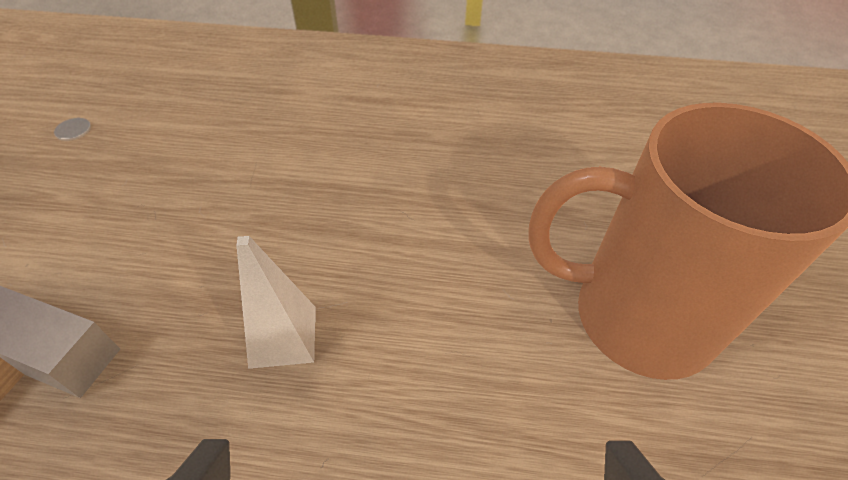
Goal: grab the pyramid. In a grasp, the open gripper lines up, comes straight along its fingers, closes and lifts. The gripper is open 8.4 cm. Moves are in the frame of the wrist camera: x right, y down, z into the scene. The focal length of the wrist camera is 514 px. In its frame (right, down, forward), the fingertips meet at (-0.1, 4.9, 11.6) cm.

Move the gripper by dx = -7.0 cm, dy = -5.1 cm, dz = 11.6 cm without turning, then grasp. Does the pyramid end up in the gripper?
Yes.
